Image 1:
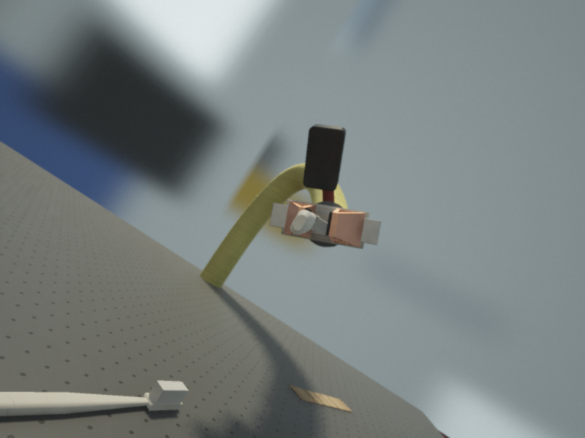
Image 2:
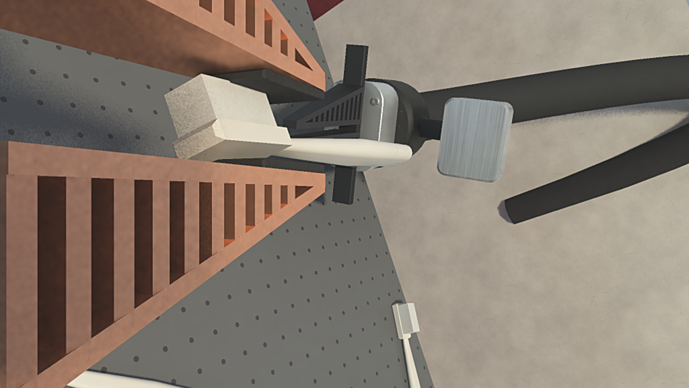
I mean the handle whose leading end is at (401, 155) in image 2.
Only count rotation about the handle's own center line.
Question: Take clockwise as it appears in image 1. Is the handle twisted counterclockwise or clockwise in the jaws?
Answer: clockwise
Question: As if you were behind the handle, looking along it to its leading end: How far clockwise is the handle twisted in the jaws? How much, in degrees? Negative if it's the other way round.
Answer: -20.5
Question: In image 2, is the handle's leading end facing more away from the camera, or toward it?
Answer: away
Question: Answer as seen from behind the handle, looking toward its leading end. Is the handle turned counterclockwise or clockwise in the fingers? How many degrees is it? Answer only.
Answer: counterclockwise, 20.5 deg
